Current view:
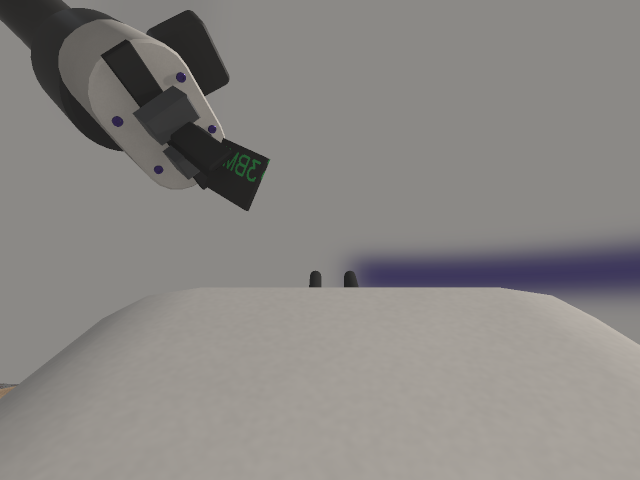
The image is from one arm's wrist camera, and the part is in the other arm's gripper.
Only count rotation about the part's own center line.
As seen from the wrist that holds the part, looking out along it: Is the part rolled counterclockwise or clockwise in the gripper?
Clockwise
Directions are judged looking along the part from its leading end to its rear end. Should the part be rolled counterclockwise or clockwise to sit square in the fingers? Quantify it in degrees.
Clockwise, 30°
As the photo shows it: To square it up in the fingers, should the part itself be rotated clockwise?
Yes
